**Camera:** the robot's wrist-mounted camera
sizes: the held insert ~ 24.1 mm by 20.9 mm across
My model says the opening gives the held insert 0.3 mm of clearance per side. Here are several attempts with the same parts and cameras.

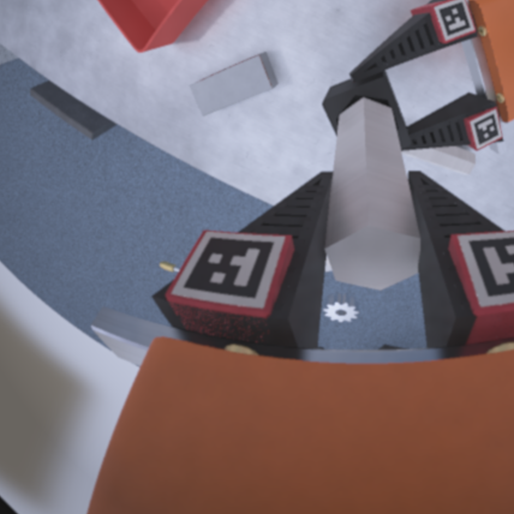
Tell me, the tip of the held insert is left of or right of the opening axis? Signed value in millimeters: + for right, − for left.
0.0

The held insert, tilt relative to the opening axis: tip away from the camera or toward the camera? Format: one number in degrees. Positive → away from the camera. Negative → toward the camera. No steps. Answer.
-5.3

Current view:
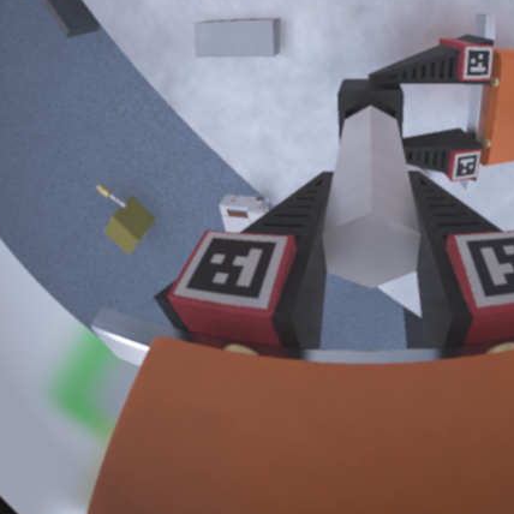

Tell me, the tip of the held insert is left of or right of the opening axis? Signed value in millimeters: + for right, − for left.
0.0

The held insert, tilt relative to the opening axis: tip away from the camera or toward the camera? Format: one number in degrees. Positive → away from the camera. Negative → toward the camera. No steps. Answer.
0.0

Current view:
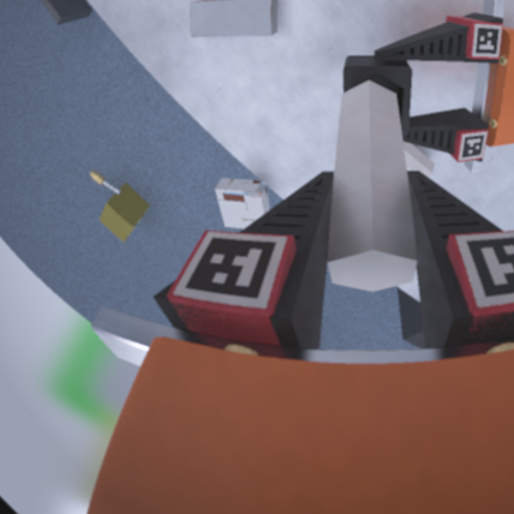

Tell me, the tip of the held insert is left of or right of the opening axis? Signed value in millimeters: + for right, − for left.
-3.5

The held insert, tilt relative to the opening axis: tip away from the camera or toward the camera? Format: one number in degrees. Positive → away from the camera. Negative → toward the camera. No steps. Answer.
-14.1

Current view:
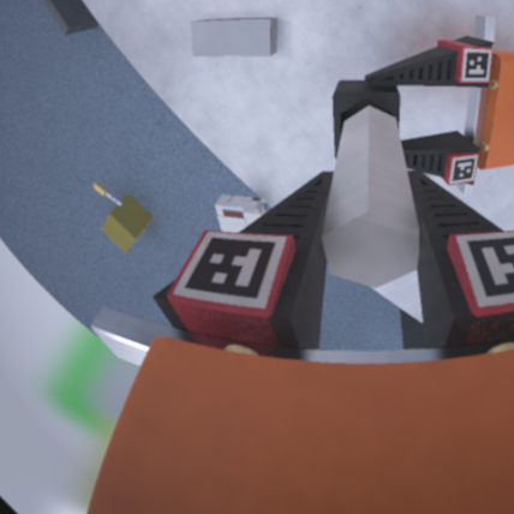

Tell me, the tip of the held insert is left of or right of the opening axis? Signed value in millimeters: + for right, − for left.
2.1

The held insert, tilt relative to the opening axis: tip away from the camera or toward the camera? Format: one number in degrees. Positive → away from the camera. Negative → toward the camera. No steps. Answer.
0.0

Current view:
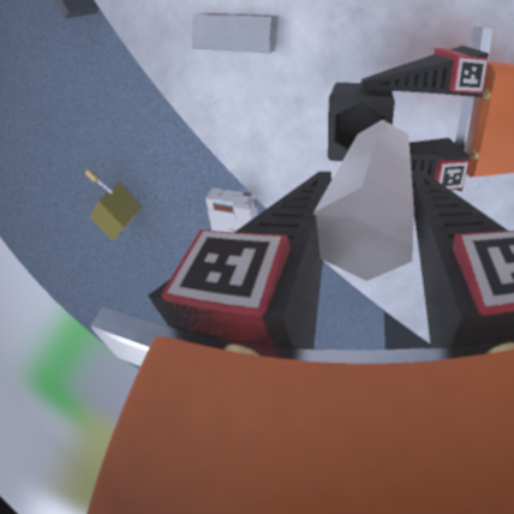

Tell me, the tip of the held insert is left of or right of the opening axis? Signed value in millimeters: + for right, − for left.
10.0

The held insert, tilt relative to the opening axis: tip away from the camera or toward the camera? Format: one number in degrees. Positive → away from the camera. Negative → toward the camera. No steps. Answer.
8.7

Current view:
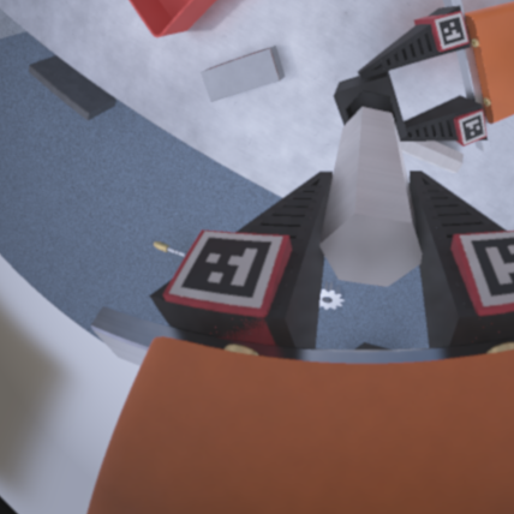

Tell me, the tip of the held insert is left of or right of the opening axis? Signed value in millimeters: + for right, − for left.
0.1

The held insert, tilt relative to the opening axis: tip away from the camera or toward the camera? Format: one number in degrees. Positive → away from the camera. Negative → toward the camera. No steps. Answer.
0.0

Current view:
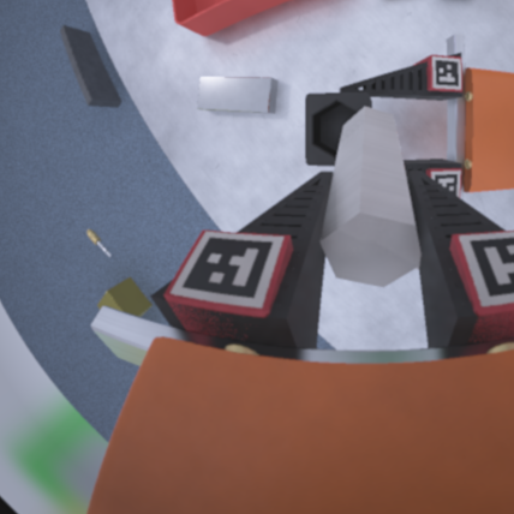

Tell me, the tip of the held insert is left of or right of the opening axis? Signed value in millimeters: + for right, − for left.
15.2

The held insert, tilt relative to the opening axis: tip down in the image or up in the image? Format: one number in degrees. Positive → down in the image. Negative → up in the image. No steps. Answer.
-21.3
